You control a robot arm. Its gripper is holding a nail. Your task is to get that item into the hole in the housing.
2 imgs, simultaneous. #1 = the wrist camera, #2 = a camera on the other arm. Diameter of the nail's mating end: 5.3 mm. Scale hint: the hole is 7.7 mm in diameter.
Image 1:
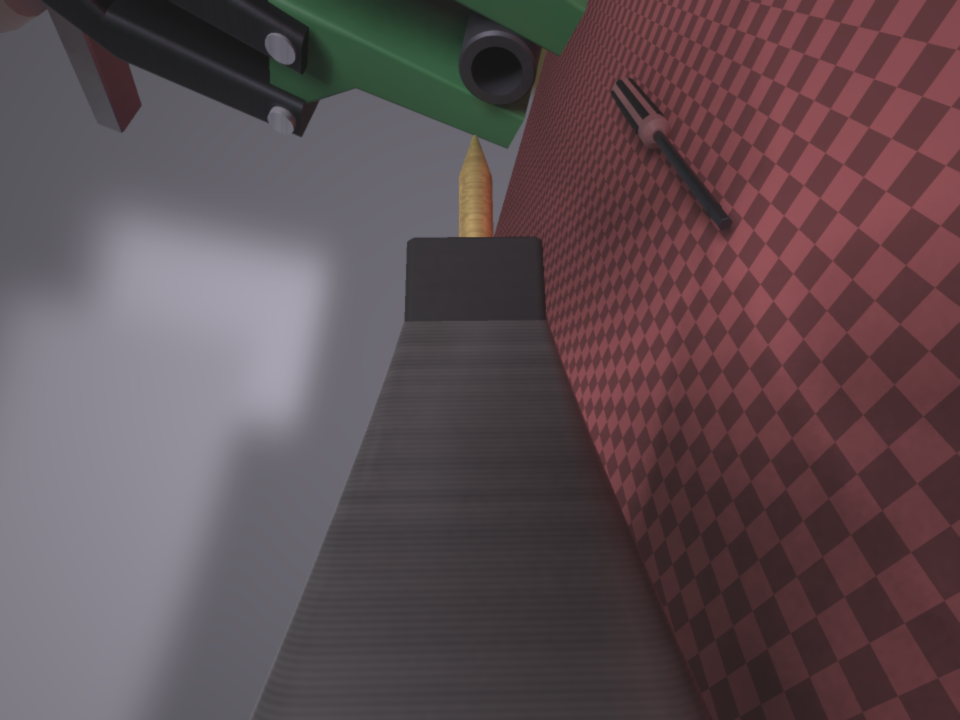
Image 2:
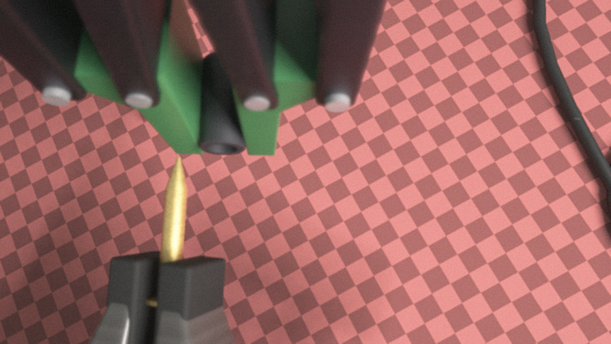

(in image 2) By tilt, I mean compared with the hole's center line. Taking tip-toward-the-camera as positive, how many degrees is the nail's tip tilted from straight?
12 degrees
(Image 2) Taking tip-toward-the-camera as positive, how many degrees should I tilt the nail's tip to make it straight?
-12 degrees
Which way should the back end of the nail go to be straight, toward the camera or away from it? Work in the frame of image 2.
Toward the camera, by 12°.
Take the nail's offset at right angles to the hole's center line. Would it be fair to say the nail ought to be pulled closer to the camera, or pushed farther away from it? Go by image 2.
pulled
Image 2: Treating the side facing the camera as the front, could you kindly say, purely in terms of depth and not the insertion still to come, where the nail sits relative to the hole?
Behind it
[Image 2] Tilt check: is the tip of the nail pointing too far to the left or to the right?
right
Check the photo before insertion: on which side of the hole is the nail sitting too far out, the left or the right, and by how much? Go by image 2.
The left, 10 mm
